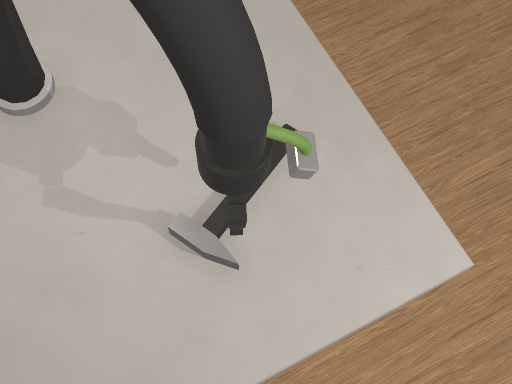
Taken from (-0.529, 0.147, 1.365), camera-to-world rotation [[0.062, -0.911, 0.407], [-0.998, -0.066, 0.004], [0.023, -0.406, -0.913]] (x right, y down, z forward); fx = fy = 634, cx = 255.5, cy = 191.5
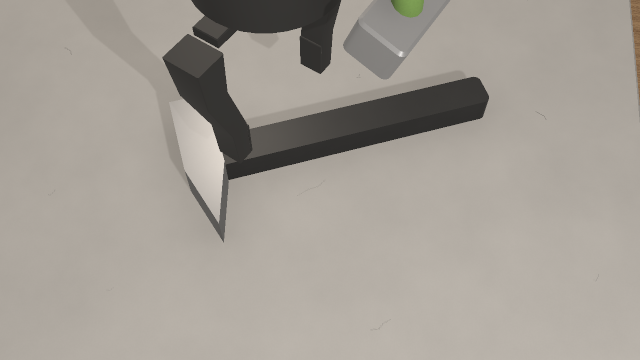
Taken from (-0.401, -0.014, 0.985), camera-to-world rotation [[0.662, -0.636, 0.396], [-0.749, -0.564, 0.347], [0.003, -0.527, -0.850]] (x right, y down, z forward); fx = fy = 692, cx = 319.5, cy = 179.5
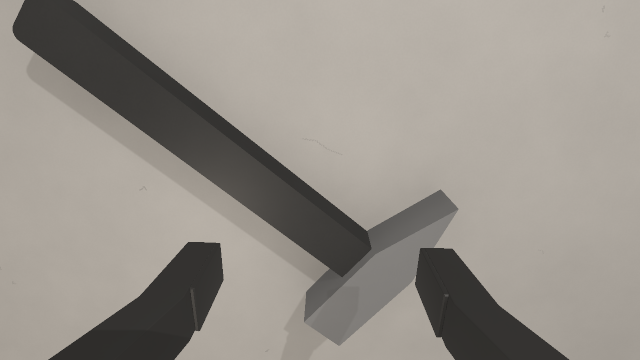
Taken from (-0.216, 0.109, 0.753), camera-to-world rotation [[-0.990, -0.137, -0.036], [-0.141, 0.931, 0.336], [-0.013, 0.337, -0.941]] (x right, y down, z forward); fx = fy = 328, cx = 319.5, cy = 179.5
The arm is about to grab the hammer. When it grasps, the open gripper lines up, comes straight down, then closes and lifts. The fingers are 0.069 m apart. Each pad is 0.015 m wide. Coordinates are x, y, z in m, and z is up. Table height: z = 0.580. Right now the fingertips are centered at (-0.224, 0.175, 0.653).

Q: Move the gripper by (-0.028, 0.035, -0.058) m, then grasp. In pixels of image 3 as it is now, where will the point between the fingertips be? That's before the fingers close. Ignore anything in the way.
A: (362, 263)

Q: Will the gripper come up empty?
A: No

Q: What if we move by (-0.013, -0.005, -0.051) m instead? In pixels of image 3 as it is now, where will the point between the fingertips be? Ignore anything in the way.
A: (347, 199)

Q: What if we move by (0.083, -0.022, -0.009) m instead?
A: (93, 164)
